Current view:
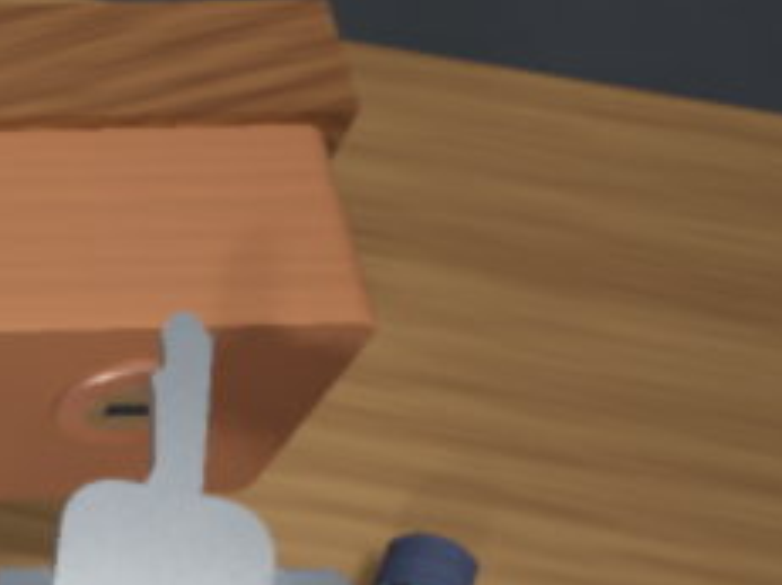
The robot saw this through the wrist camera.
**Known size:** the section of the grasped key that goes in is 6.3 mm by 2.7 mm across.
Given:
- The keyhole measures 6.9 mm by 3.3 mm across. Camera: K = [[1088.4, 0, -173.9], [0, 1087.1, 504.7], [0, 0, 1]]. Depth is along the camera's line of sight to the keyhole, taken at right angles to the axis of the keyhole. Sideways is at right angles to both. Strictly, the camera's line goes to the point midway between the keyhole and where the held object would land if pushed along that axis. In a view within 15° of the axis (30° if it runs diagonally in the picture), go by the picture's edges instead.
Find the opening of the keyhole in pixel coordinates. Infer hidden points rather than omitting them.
(129, 410)

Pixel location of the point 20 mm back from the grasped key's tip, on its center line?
(168, 476)

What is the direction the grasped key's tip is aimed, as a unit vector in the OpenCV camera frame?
[0.20, -0.89, 0.41]

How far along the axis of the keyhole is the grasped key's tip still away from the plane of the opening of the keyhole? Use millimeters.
5.8 mm

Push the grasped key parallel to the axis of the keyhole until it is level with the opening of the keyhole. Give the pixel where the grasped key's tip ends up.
(173, 276)

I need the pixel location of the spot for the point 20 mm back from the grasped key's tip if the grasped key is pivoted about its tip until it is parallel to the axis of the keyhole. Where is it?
(213, 480)

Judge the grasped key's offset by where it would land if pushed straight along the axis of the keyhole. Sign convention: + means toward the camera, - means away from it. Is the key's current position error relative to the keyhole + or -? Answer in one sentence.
The error is +.

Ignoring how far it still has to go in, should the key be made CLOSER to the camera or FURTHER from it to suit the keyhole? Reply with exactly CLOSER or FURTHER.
FURTHER

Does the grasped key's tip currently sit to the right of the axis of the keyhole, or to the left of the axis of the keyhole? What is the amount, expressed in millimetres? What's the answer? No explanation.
right, 7.9 mm

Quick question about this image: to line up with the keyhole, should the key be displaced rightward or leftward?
It should be displaced leftward.

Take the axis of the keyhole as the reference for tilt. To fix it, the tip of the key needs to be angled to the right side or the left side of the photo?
It needs to be angled to the left side.
